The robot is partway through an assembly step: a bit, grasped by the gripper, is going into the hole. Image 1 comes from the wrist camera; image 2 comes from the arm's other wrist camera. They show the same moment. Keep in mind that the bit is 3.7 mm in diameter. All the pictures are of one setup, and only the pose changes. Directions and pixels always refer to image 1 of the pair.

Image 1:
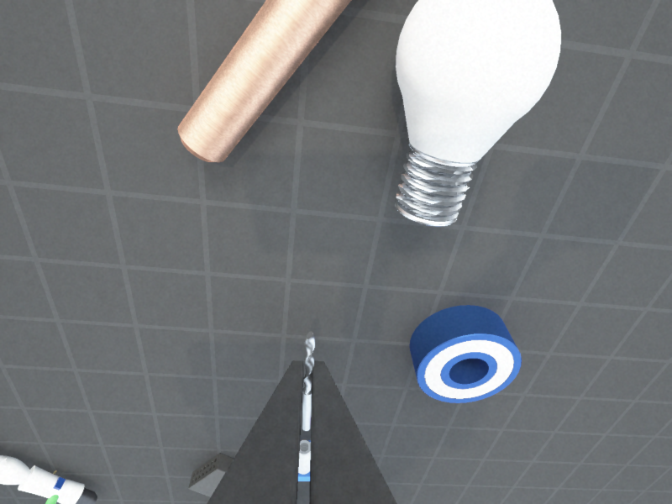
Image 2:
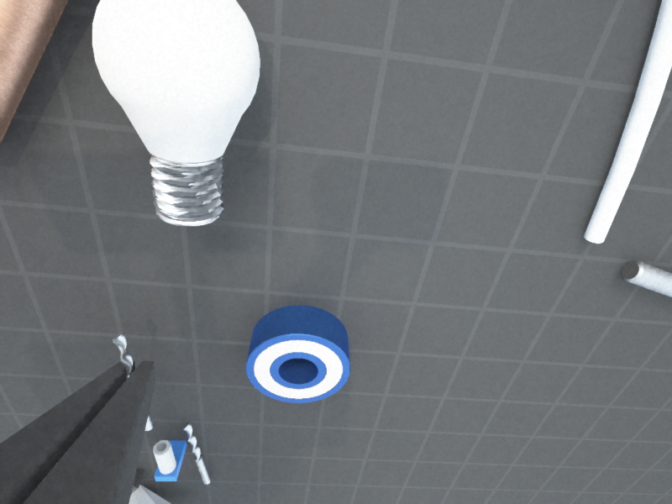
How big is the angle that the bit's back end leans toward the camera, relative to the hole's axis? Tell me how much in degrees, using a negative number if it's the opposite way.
0
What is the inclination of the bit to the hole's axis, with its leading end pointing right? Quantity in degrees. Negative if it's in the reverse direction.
0
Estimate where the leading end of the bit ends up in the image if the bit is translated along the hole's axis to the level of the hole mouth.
[305, 457]

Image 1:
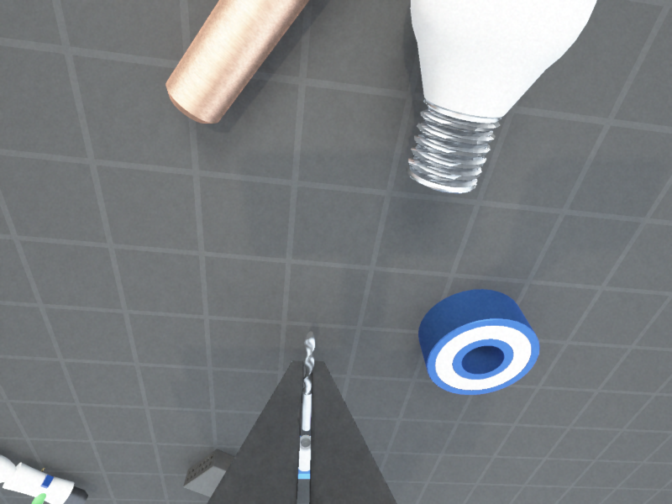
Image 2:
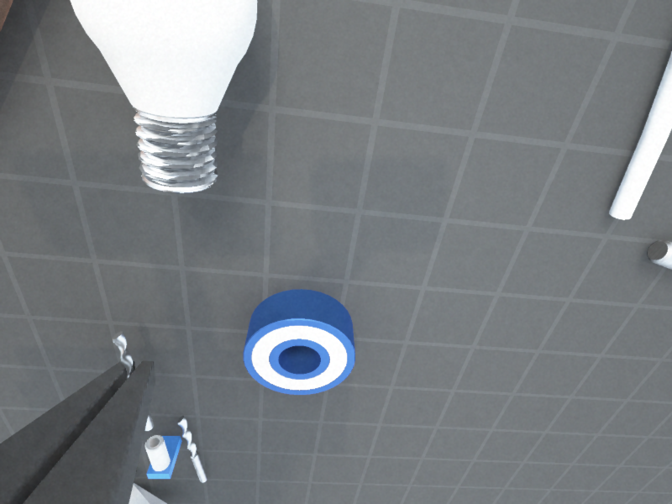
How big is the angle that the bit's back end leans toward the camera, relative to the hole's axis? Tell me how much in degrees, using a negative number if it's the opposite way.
0
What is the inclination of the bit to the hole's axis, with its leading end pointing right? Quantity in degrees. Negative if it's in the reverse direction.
0
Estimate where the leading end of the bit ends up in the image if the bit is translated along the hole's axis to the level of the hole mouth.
[305, 442]

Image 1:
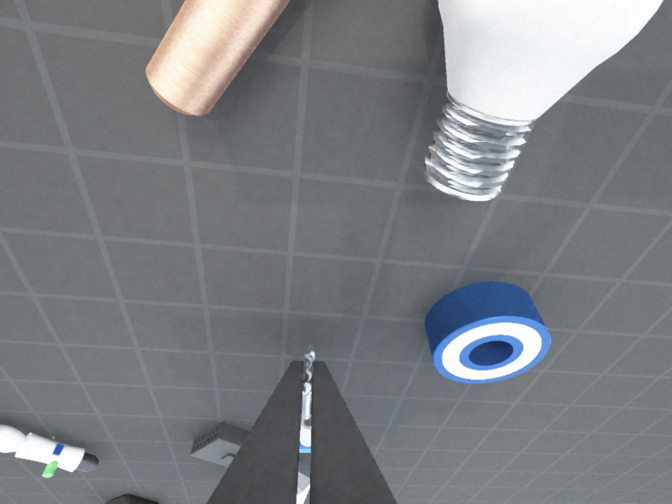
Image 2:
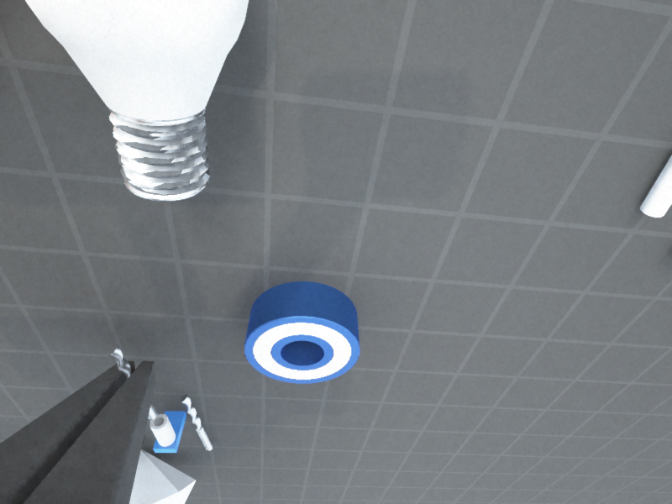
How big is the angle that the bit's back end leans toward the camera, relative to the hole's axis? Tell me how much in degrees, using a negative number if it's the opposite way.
+4
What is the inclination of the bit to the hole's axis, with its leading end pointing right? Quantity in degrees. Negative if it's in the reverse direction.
0
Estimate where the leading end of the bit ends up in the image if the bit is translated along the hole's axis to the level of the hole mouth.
[305, 420]

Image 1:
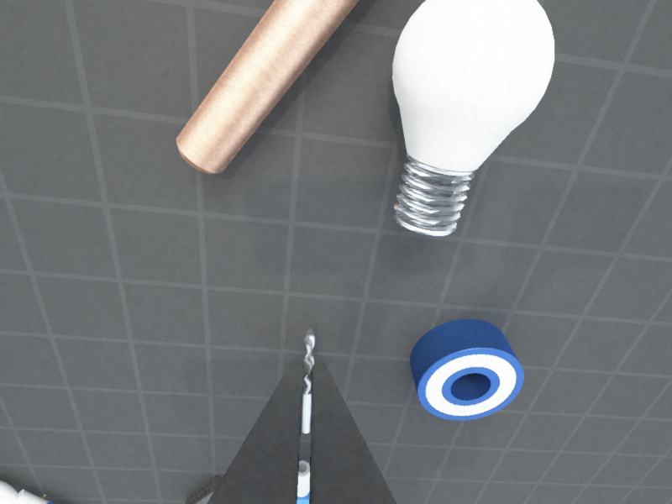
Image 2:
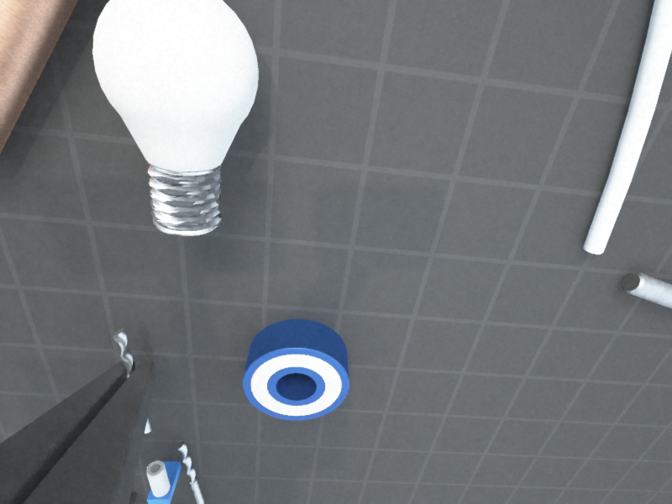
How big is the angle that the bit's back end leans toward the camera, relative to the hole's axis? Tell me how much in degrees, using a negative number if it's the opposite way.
0
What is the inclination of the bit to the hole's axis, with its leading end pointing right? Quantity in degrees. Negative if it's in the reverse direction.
0
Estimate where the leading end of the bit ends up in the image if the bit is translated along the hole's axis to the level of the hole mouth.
[304, 466]
